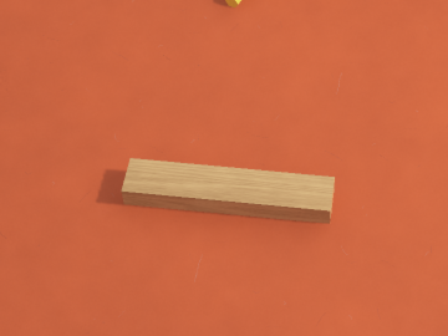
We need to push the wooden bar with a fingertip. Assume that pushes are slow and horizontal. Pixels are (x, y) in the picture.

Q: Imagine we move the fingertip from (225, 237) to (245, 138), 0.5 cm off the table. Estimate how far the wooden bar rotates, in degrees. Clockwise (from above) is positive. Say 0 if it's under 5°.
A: -41
